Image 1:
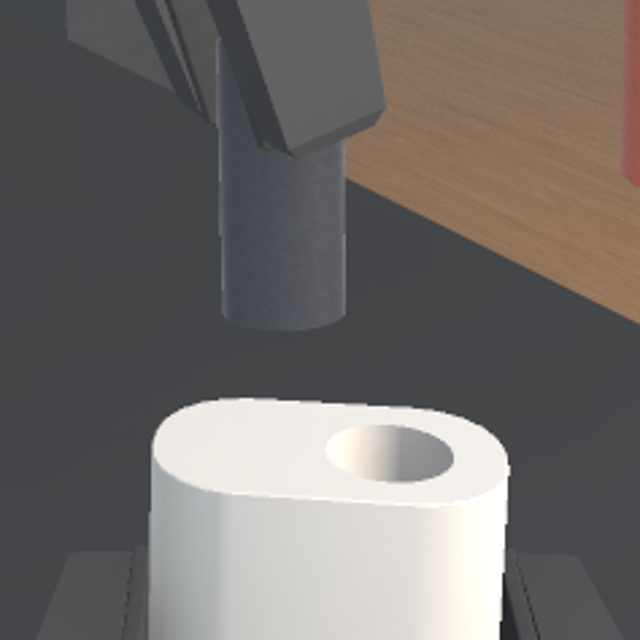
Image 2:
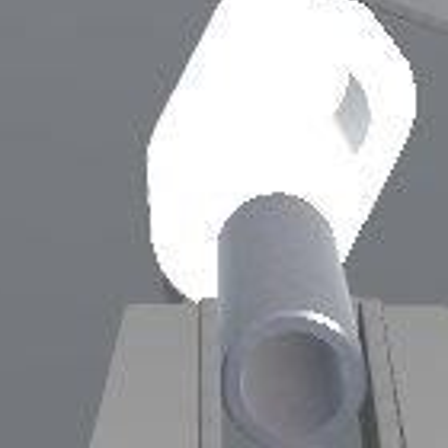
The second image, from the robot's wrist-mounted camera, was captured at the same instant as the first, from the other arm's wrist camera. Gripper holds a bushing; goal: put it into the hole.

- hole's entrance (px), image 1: (389, 452)
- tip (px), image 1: (284, 310)
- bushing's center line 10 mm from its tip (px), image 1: (282, 201)
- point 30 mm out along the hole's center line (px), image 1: (403, 127)
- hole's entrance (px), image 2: (313, 117)
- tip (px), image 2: (276, 252)
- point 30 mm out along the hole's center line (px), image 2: (361, 224)
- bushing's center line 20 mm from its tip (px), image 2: (289, 353)
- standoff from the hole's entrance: 12.6 mm
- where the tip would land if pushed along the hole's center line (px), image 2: (263, 204)
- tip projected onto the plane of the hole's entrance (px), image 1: (280, 443)
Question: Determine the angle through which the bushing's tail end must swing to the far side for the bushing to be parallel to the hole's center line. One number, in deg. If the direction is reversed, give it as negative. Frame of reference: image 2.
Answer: -1
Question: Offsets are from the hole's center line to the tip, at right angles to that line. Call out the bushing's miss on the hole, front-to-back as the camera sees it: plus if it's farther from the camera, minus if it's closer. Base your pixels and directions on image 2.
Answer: +6.4 mm
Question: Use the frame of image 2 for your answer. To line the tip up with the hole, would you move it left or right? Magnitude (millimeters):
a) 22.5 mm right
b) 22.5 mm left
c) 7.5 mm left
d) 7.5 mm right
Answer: d
